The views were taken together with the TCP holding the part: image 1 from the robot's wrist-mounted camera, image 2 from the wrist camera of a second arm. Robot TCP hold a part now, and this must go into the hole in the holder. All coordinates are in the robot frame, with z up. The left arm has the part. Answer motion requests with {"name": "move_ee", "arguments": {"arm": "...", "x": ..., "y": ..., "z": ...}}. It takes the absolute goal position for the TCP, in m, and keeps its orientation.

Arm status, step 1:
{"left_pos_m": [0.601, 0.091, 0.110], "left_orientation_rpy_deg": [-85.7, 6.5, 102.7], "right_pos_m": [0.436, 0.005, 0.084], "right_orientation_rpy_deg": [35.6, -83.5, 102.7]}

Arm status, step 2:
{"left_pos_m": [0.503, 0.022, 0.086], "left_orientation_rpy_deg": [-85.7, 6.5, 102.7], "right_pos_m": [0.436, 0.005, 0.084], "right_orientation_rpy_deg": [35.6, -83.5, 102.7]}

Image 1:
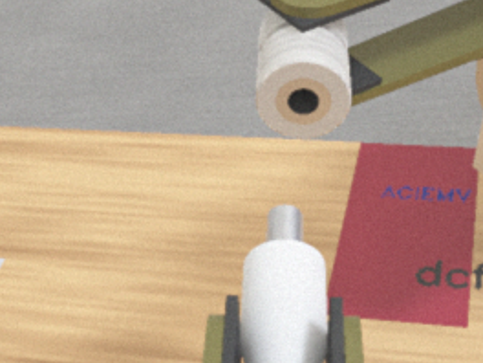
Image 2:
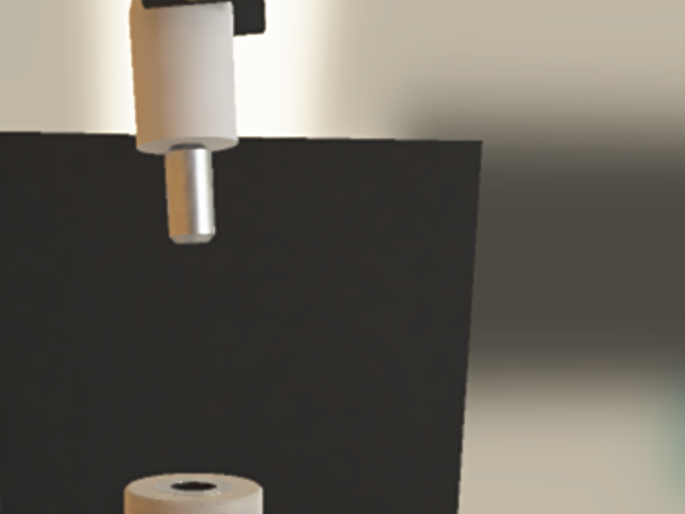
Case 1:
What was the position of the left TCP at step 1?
[0.601, 0.091, 0.110]

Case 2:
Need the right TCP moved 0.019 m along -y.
{"name": "move_ee", "arguments": {"arm": "right", "x": 0.436, "y": -0.014, "z": 0.084}}
